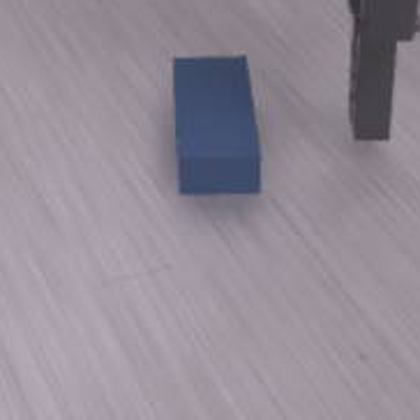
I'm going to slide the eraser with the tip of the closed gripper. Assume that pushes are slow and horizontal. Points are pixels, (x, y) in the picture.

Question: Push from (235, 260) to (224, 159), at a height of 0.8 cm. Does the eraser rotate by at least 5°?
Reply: No
